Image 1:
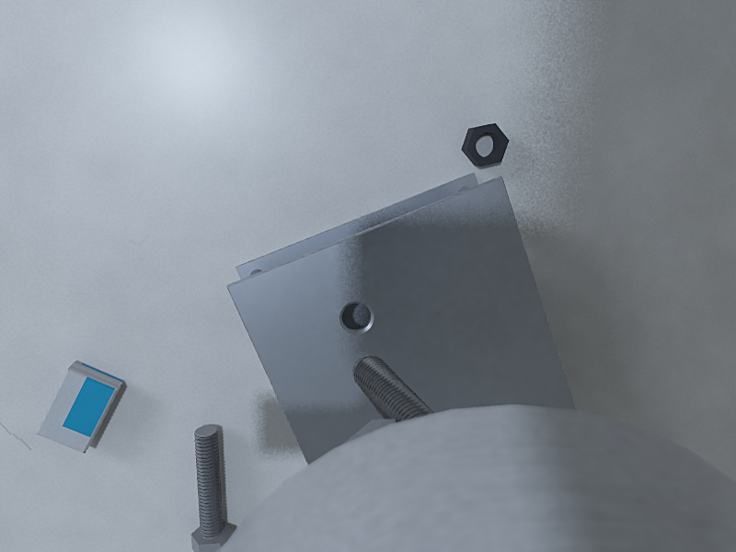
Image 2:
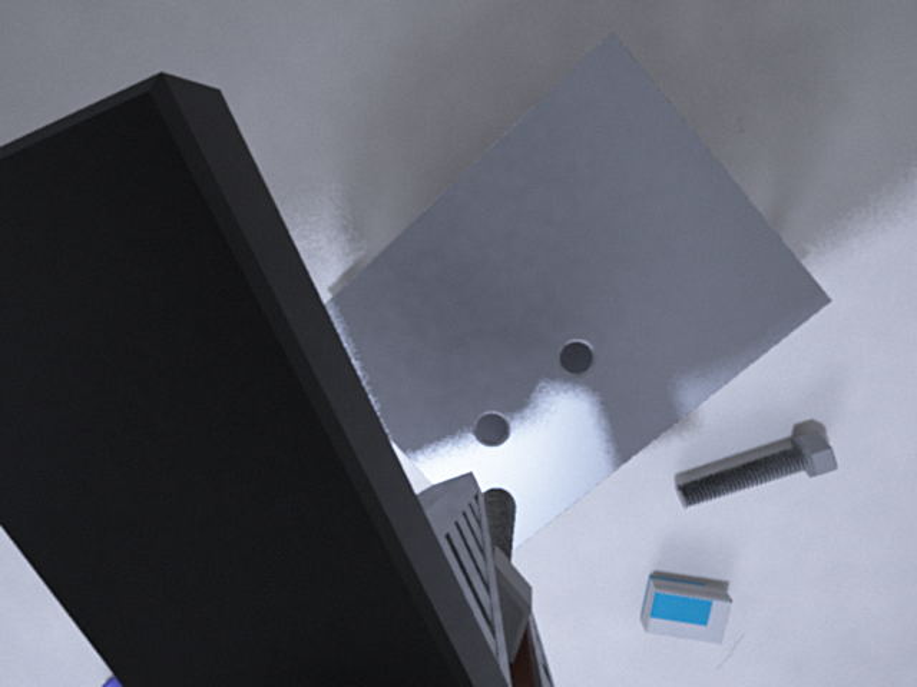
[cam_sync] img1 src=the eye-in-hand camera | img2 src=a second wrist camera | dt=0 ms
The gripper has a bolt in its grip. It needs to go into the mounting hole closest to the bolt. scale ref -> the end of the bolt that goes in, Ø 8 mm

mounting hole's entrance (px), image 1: (356, 317)
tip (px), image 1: (368, 370)
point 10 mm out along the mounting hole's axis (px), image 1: (360, 327)
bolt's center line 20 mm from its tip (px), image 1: (399, 405)
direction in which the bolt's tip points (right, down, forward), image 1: [-0.31, -0.18, 0.93]
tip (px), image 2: (497, 505)
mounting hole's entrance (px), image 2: (492, 429)
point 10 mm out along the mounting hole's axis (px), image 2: (492, 442)
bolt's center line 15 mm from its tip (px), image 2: (491, 531)
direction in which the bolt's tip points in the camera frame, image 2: [0.13, -0.02, 0.99]
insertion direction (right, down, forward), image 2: [0.05, -0.19, 0.98]
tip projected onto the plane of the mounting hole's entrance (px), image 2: (495, 434)
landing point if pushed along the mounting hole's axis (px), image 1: (351, 319)

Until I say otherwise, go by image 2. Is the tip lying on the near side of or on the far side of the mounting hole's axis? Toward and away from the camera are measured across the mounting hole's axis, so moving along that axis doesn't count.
far side

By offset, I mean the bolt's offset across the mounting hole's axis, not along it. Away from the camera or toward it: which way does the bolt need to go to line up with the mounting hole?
toward

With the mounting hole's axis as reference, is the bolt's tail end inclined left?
yes

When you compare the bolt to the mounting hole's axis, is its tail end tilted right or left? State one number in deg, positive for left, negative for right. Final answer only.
4

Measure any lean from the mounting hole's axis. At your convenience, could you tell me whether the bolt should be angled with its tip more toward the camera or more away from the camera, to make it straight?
Toward

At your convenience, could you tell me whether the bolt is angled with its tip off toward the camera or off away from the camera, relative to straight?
Away

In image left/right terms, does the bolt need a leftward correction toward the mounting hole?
Yes

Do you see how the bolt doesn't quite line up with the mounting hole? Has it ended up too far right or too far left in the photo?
It's ended up too far right.
